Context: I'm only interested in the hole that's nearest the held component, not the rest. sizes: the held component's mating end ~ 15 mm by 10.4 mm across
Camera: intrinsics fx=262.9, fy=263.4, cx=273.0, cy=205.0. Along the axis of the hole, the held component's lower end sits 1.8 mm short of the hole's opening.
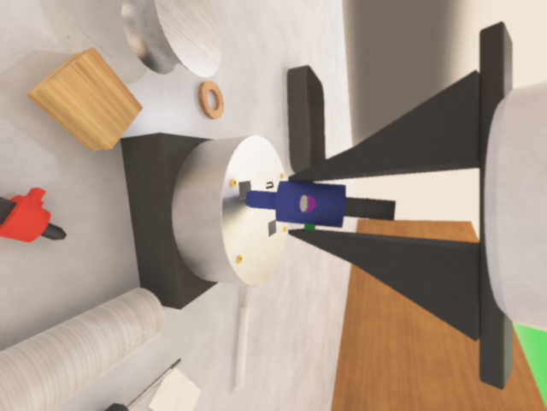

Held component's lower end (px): (248, 198)
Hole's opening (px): (245, 189)
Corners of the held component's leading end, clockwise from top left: (246, 191), (251, 192), (250, 204), (245, 205)
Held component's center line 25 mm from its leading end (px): (289, 202)
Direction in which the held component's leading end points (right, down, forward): [-0.98, -0.08, 0.19]
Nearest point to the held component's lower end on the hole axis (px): (248, 189)
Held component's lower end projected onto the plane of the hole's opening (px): (245, 198)
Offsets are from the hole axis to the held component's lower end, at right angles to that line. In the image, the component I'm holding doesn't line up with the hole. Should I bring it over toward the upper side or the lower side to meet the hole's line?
upper
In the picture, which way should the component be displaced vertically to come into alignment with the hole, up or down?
Up
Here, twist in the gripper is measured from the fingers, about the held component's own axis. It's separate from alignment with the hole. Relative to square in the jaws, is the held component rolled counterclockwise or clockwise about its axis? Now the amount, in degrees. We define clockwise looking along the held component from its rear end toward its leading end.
1° counterclockwise
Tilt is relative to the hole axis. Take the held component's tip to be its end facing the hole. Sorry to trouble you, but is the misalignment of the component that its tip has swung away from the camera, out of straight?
No
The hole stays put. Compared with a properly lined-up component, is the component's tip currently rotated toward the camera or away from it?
The tip is rotated 12° toward the camera.
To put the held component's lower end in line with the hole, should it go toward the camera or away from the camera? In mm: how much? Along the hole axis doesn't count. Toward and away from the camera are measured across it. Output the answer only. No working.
0.3 mm toward
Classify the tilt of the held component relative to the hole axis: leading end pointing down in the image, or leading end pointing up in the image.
Up
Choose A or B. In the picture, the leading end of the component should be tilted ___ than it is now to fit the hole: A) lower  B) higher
A
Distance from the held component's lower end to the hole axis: 5.3 mm
